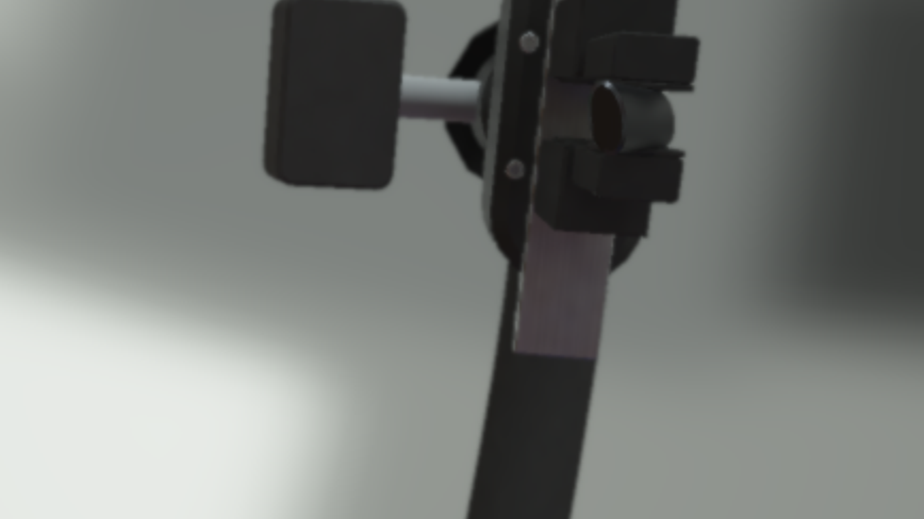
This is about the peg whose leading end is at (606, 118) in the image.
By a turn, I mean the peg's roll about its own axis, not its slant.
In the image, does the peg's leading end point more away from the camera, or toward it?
Toward
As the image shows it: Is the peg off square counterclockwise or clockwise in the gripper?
Counterclockwise
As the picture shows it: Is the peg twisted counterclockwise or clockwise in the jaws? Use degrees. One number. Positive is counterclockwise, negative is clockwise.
17
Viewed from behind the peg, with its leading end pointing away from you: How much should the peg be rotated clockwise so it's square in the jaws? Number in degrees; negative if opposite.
-17
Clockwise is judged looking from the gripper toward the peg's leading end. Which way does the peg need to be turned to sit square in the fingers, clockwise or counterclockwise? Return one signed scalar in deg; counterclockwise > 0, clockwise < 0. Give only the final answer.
17
